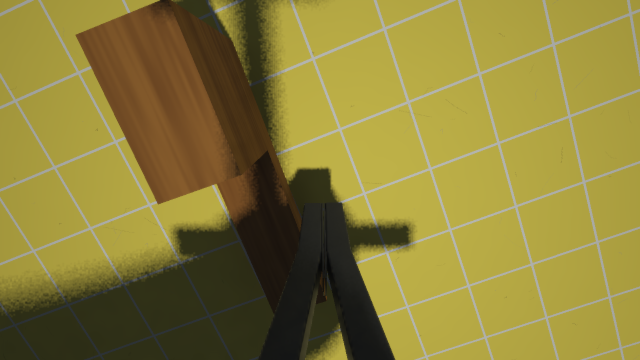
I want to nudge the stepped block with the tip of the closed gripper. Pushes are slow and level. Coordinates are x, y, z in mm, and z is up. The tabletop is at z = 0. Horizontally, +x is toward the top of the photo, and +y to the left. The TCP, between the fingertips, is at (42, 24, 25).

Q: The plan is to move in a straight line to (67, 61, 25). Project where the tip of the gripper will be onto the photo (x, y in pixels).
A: (227, 152)

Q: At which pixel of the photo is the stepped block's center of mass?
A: (226, 148)

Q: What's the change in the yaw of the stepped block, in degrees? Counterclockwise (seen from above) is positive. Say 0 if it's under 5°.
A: 0
